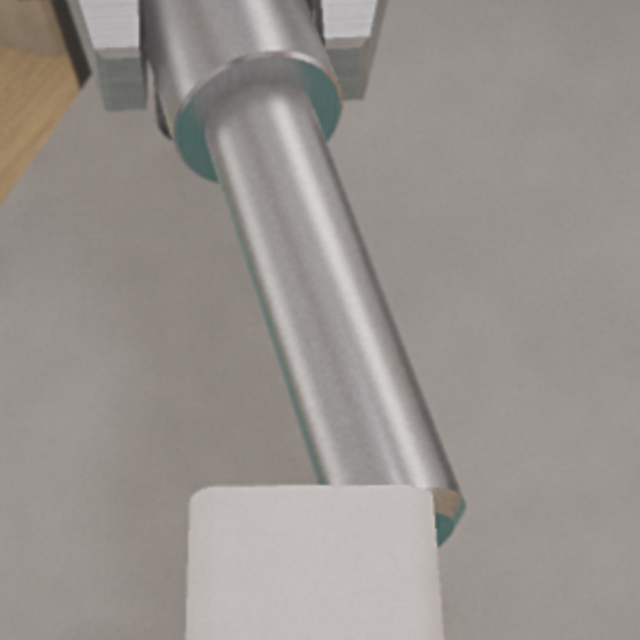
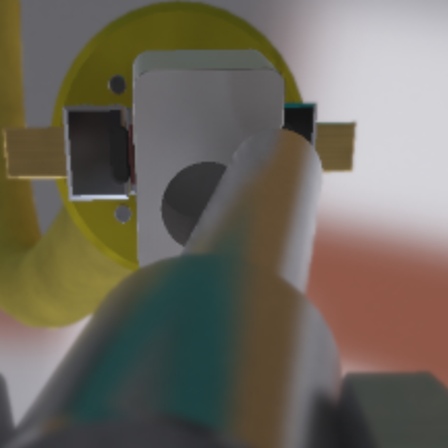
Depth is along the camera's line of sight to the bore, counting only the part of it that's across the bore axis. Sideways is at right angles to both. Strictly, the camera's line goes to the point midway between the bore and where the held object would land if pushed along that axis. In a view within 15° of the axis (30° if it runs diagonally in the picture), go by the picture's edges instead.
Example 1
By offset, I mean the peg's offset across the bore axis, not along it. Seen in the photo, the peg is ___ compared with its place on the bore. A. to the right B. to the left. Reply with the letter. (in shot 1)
A

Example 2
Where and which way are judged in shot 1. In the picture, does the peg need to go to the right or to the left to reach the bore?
It needs to go to the left.

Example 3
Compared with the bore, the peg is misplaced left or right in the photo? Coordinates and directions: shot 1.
Right

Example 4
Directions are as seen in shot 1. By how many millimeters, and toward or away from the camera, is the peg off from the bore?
7 mm away from the camera.

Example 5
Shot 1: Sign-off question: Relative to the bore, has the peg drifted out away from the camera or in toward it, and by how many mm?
Out away from the camera, 7 mm

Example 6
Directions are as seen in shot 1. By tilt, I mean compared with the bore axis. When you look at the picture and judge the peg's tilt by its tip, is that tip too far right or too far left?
The tip is too far right.

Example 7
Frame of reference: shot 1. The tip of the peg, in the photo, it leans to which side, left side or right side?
right
